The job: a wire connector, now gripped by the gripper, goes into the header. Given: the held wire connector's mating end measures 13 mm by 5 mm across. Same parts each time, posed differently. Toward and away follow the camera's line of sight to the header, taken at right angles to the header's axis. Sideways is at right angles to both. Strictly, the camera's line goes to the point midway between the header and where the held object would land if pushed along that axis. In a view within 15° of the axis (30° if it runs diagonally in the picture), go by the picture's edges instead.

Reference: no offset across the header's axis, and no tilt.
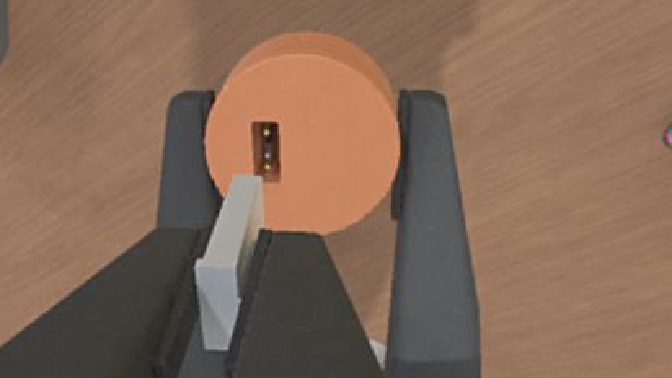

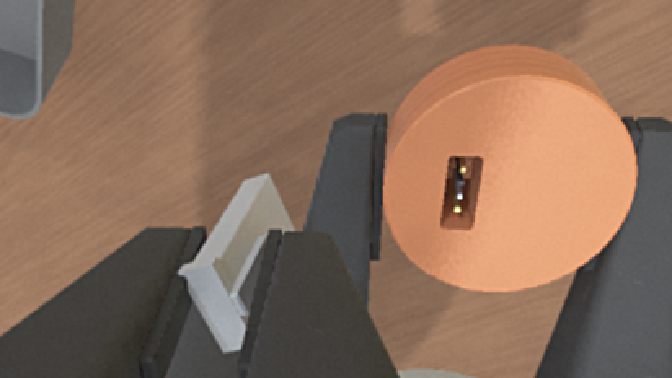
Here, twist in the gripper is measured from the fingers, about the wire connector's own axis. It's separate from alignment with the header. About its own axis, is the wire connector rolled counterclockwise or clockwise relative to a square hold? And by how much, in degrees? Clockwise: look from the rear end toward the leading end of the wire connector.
22.1° counterclockwise
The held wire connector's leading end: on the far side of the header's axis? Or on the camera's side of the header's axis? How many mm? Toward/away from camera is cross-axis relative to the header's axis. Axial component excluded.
5.2 mm to the far side
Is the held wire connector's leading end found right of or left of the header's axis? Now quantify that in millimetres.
31.6 mm left
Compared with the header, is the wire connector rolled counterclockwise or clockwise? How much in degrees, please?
22.1° counterclockwise
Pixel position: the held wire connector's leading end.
(271, 208)
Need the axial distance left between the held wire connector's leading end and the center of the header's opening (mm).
0.7

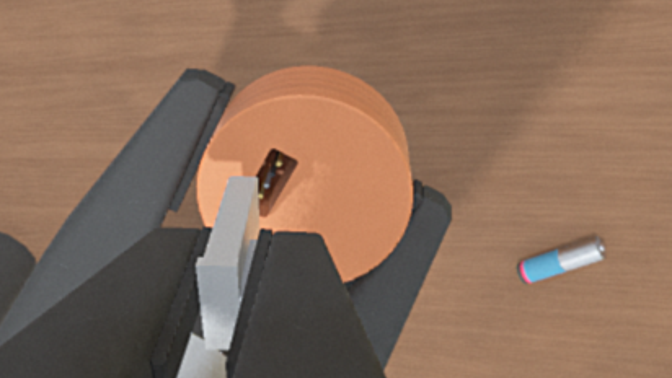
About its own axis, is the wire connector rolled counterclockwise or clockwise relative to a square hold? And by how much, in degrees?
0.0°
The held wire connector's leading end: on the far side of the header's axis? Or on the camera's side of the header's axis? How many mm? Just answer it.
2.8 mm to the far side
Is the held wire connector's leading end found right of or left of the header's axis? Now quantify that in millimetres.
2.8 mm left
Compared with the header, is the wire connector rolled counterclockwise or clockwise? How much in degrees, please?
28.8° counterclockwise
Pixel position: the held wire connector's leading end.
(244, 209)
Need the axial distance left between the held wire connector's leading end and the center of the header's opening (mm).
6.2

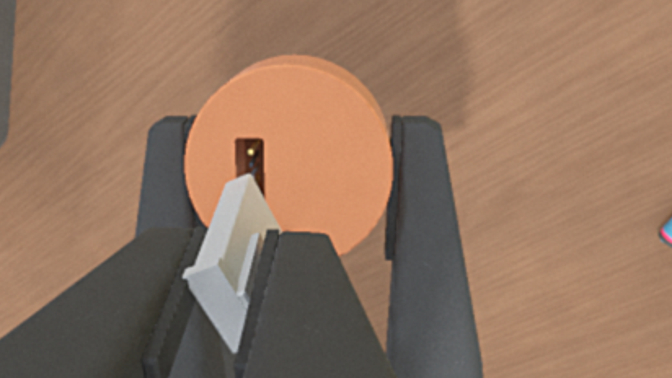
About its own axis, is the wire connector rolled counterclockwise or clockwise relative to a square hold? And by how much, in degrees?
24.7° counterclockwise
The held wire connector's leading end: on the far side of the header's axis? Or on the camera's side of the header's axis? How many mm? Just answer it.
1.4 mm to the far side
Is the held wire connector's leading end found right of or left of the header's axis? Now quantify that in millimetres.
3.7 mm right
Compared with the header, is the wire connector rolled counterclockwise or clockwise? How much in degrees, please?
24.7° counterclockwise
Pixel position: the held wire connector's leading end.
(254, 208)
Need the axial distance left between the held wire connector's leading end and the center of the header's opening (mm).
12.1

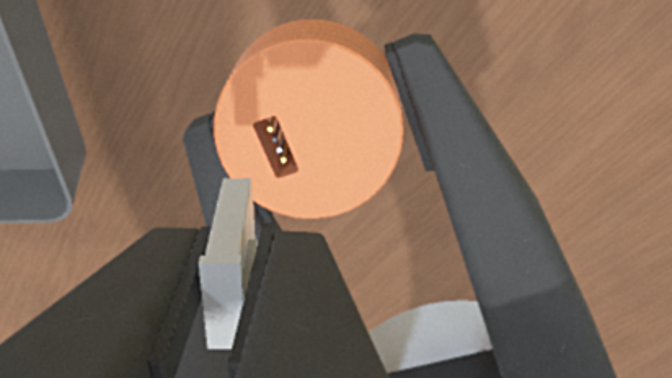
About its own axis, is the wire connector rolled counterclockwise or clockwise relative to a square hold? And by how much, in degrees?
0.1° counterclockwise
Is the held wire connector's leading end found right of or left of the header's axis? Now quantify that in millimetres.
3.2 mm left
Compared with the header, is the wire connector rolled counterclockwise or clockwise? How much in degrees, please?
20.9° clockwise
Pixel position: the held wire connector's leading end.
(239, 211)
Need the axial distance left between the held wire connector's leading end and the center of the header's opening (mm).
29.7

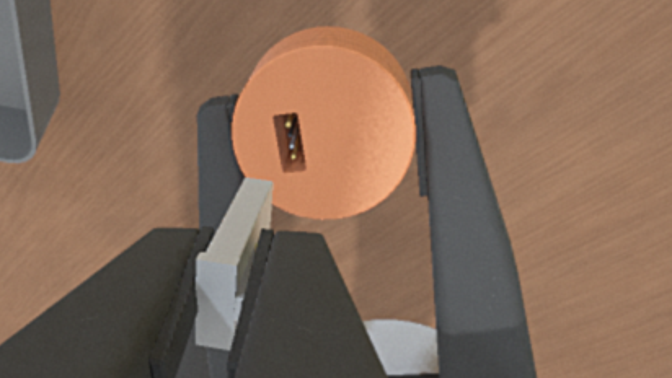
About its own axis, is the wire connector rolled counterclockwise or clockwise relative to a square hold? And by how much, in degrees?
5.9° clockwise
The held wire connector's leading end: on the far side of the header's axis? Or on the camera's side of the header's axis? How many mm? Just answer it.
0.5 mm to the camera's side
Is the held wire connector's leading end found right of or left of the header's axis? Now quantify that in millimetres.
2.0 mm left
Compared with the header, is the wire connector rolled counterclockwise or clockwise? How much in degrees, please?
14.0° clockwise
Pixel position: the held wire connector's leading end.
(257, 212)
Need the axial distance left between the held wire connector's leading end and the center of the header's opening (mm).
34.0

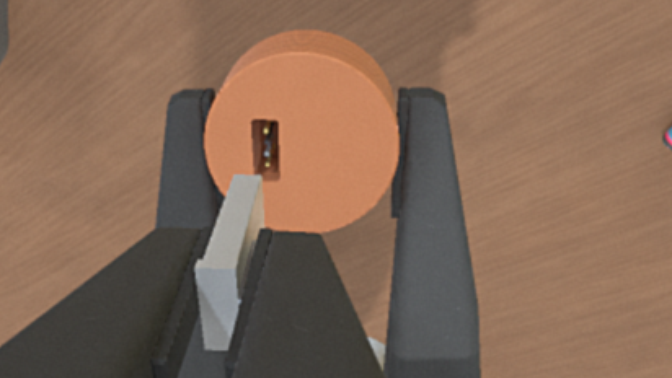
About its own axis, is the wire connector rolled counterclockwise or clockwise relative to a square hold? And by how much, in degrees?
0.0°
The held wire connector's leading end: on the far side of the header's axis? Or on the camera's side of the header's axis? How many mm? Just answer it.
0.1 mm to the far side
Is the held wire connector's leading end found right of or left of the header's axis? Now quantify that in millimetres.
0.2 mm right
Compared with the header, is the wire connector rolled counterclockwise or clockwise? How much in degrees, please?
0.0°
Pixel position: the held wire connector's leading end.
(249, 207)
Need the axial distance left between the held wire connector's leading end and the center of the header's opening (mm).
23.6

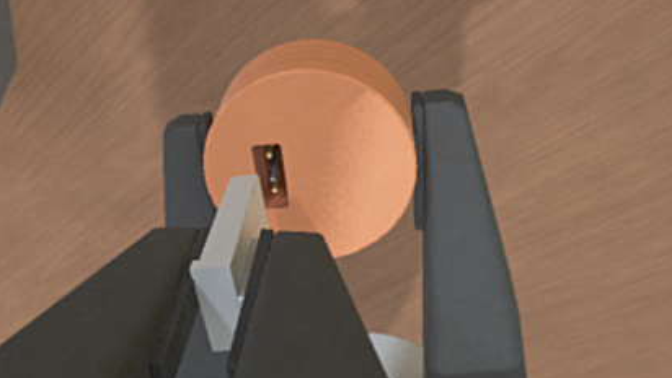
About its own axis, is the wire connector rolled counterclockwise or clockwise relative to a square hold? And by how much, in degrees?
7.5° counterclockwise
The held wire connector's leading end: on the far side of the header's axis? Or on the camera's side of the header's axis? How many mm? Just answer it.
0.8 mm to the far side
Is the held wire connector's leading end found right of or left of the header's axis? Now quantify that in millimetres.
2.1 mm left
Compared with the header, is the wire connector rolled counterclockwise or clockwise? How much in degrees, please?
1.8° counterclockwise
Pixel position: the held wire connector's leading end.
(251, 208)
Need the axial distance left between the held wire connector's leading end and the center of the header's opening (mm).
10.9
